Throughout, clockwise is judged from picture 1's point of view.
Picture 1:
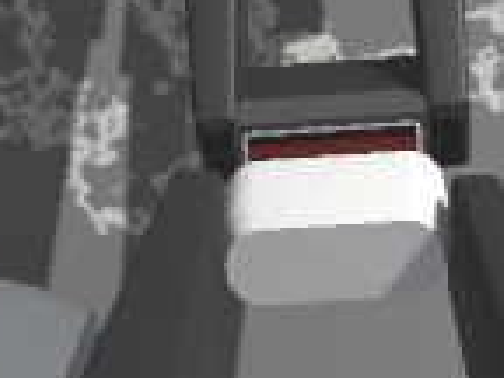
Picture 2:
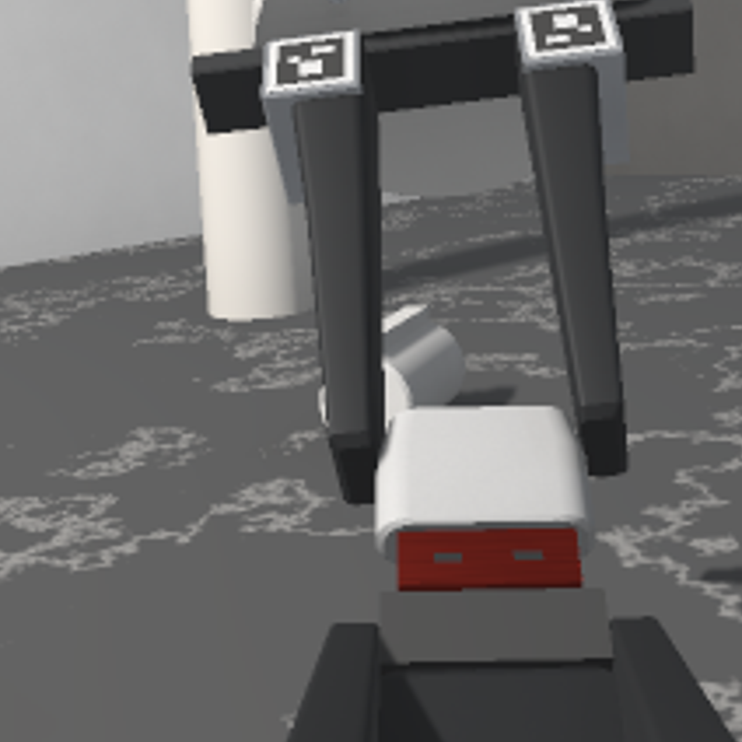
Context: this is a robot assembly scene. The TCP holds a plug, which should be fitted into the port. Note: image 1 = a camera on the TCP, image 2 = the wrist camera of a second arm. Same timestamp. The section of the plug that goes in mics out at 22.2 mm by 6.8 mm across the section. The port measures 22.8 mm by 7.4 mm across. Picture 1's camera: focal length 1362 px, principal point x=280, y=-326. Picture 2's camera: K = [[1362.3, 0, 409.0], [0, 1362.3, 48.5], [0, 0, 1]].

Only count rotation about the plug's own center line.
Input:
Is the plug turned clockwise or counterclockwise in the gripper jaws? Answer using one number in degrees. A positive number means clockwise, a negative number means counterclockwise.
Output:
-6

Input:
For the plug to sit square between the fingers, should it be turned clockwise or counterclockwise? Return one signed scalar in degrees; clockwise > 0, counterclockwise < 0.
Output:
6

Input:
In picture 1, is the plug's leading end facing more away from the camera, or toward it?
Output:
Away
